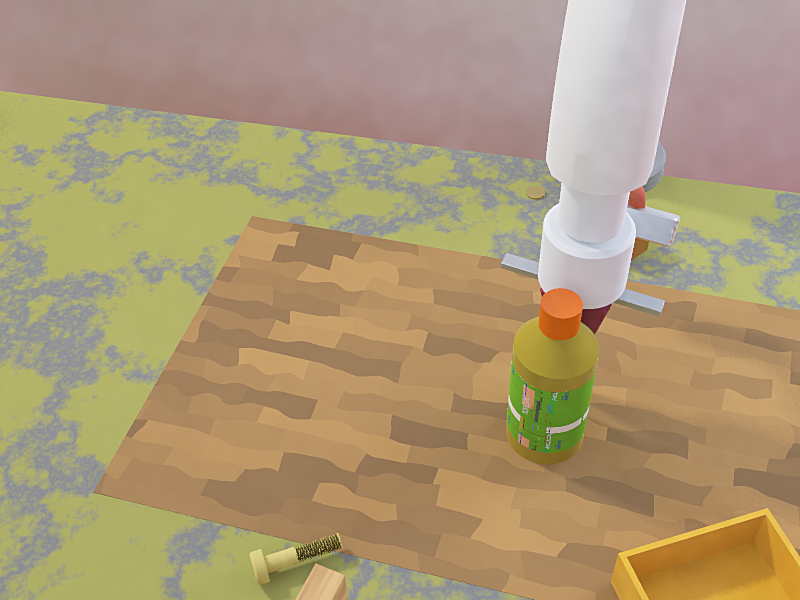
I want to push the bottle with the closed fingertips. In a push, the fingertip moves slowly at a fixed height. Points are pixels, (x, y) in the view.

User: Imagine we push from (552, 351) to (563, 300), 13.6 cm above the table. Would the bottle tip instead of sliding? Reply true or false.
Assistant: true
